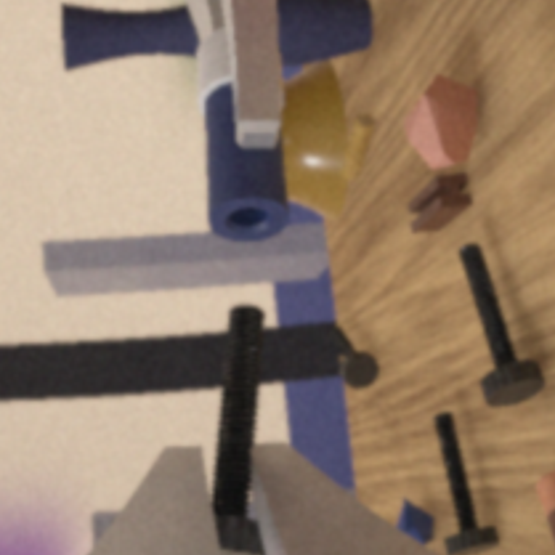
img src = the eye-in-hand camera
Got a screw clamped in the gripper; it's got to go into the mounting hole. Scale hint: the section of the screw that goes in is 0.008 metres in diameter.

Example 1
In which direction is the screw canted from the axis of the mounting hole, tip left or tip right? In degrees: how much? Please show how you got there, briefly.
Tip at (247, 311)
50 mm back along its center line: (226, 541)
If it were straight, that would be at (258, 542)
The difference has a component of 31.7 px left
At about 5.37 px/mm, that's 31.7 / 5.37 = 5.9 mm
Its tail end leans asin(5.9 / 50) = 7° that way, so its tip points right
Answer: right, 7°
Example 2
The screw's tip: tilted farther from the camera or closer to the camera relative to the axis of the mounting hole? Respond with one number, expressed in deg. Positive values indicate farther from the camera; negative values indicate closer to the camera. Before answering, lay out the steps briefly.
If it were straight, the screw would be seen about 63° from end-on
It's seen about 62° from end-on
Its tail end leans 63 - 62 = 1° closer to the camera, so its tip points farther from the camera
Answer: +1
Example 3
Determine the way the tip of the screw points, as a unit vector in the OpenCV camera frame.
[0.10, -0.73, 0.68]
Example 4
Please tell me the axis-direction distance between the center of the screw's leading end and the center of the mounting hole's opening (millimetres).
22.7 mm
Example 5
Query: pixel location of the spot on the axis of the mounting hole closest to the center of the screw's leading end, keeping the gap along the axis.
(254, 310)
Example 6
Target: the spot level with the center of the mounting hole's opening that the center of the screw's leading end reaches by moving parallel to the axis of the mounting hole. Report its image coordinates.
(242, 222)
